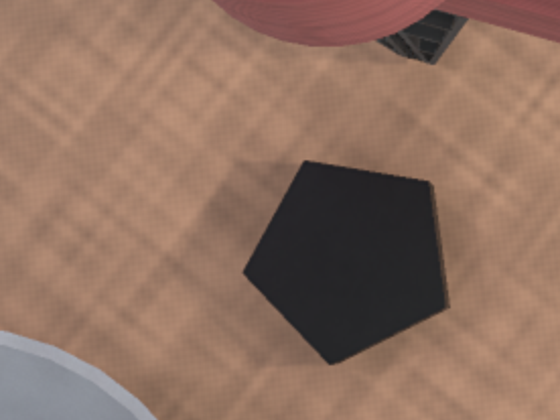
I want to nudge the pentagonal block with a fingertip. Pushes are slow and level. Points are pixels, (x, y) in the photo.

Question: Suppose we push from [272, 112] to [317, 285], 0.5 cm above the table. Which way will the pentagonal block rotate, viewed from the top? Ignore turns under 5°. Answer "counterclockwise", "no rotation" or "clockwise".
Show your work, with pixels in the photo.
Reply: In the photo, it goes mostly down.
The center of mass is at [353, 257].
The push's line passes left of the center of mass.
Pushing down, left of the center of mass, turns it counterclockwise.
Answer: counterclockwise
